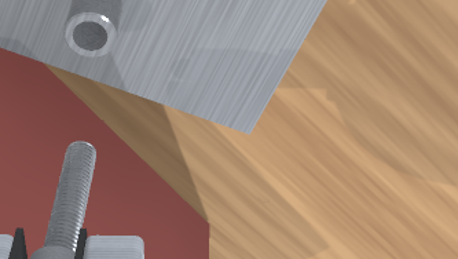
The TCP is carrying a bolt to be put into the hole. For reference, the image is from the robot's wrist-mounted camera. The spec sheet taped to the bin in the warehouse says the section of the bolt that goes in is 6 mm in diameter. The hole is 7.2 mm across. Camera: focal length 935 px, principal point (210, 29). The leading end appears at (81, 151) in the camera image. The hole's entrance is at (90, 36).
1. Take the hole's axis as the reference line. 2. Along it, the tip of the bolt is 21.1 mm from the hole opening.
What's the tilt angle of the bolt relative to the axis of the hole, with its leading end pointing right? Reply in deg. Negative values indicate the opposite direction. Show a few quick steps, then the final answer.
Leading end at (81, 151)
20 mm back along its center line: (65, 226)
If it were straight, that would be at (67, 225)
The difference has a component of 1.4 px left
At about 5.7 px/mm, that's 1.4 / 5.7 = 0.2 mm
Its back end leans asin(0.2 / 20) = 1° that way, so its leading end points right
So: +1
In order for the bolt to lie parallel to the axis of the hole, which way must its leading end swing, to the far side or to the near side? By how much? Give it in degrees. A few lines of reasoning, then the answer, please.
If it were straight, the bolt would be seen about 41° from end-on
It's seen about 41° from end-on
Its back end leans 41 - 41 = 0°
So: 0°
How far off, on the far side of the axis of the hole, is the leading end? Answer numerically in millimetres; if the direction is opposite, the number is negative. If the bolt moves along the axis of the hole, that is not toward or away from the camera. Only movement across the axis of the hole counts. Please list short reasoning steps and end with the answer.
Leading end at (81, 151), hole at (90, 36)
Gap along the axis ≈ 21.1 mm
Pushed straight in, it lands at (94, 88)
Its miss has a component of 49.9 px to the far side
Scale that way ≈ 3.91 px/mm
Offset = 49.9 / 3.91 = 12.8 mm
So: +12.8
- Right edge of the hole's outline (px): (107, 39)
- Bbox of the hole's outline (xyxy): [72, 21, 107, 50]
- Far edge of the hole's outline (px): (87, 50)
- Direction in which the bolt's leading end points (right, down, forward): [0.03, -0.55, 0.84]
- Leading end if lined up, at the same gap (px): (76, 97)
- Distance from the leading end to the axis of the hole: 13.2 mm
